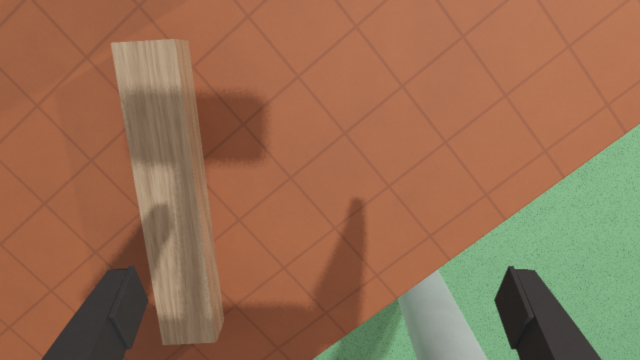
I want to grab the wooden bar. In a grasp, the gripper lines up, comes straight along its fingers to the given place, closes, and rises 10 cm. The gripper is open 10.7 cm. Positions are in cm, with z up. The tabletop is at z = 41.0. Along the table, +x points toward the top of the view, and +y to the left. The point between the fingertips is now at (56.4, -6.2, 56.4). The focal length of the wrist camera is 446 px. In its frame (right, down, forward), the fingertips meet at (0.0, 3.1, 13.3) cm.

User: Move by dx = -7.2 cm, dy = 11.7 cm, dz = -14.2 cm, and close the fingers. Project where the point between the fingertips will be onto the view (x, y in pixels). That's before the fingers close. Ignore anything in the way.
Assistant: (140, 276)

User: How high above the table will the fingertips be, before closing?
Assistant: 1.2 cm

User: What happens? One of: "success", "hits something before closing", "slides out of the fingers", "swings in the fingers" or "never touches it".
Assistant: success

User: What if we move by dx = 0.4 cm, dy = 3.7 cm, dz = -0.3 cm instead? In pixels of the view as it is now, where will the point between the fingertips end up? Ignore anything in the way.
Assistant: (197, 264)

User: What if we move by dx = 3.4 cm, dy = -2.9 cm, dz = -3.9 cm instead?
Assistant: (401, 144)

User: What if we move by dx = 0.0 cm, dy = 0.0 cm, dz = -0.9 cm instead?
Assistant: (321, 269)

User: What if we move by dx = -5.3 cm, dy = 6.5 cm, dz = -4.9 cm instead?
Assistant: (172, 338)
